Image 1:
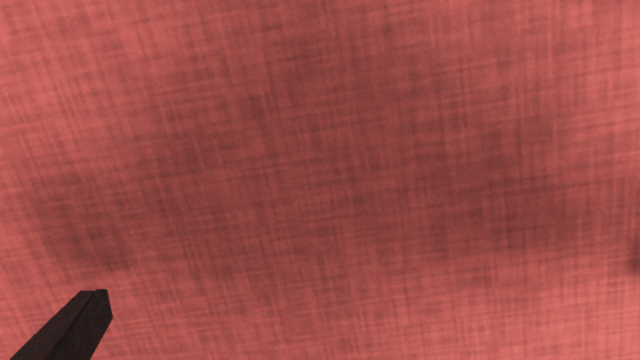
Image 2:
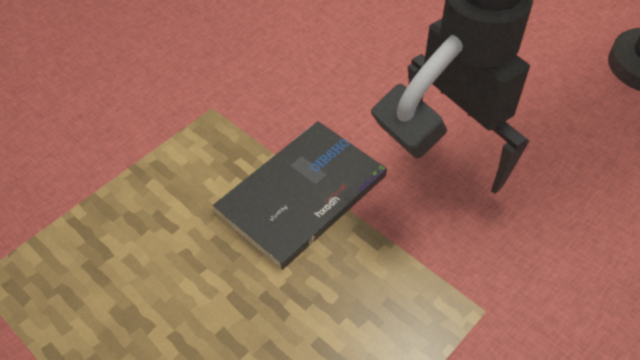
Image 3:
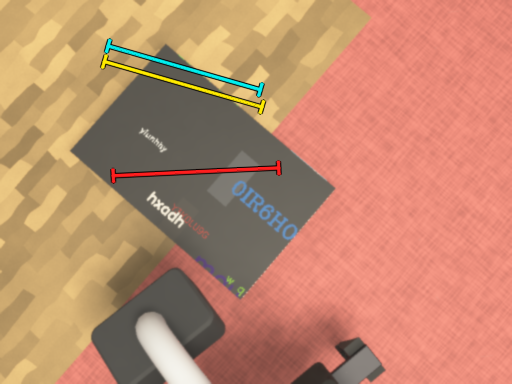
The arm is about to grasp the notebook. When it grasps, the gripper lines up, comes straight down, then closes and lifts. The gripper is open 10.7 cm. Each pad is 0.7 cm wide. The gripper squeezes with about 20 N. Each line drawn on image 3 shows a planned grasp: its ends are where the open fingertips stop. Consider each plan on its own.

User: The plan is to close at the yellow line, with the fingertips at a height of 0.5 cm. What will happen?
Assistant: It slips out as the fingers close.

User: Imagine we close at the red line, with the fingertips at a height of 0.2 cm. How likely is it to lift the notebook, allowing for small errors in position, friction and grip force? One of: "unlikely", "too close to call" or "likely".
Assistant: unlikely
